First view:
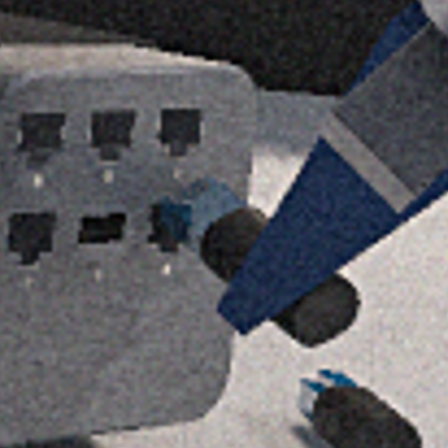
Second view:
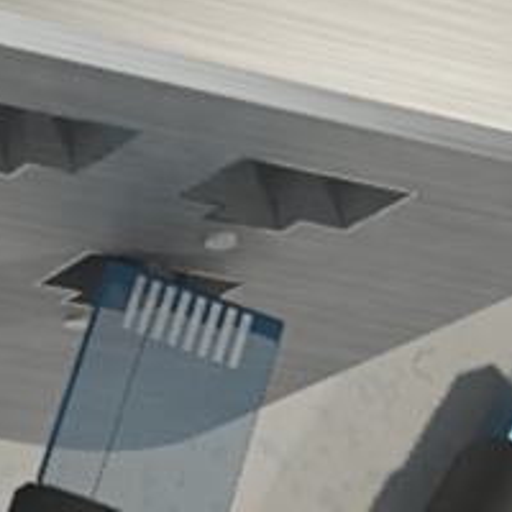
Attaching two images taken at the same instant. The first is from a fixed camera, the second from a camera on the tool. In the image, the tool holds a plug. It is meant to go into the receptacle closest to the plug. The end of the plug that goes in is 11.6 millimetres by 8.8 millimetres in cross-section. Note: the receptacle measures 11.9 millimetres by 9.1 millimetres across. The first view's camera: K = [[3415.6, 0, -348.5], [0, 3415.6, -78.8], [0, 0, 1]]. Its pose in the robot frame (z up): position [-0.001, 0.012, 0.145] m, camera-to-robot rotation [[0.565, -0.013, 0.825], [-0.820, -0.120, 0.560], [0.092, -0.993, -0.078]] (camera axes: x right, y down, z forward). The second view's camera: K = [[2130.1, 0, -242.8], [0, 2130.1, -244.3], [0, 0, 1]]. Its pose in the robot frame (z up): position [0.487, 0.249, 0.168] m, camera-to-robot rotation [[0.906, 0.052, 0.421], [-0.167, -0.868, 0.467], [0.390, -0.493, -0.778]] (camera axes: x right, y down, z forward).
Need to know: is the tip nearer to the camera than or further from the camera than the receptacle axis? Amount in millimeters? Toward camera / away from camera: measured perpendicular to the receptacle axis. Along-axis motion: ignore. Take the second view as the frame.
3.3 mm nearer
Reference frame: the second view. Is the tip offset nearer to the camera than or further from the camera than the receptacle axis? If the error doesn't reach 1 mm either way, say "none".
Nearer
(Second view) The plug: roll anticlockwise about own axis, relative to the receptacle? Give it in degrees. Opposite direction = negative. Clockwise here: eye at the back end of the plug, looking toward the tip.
30
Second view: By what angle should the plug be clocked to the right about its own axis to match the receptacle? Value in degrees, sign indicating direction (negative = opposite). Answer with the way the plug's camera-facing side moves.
30
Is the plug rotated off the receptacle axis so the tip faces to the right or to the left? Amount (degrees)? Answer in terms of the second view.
21 deg right
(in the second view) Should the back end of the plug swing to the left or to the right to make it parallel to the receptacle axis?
Right
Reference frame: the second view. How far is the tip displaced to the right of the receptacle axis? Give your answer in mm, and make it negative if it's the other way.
3.5
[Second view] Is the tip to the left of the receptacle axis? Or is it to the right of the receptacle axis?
Right
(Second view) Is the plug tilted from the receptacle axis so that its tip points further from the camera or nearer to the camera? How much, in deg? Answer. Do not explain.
5 deg nearer
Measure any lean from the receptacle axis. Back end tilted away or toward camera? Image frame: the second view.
away
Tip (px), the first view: [186, 201]
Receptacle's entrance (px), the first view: [170, 223]
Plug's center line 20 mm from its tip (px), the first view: [247, 249]
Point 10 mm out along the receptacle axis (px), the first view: [212, 233]
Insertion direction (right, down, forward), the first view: [-0.67, -0.12, 0.73]
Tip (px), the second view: [195, 300]
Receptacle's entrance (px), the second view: [140, 283]
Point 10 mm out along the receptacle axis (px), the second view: [149, 431]
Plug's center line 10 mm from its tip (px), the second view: [148, 447]
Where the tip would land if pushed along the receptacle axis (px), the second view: [192, 264]
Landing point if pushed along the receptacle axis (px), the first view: [176, 198]
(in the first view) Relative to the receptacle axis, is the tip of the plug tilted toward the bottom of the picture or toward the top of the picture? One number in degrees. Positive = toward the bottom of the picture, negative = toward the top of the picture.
-18
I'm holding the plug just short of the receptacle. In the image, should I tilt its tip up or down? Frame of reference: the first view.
Down
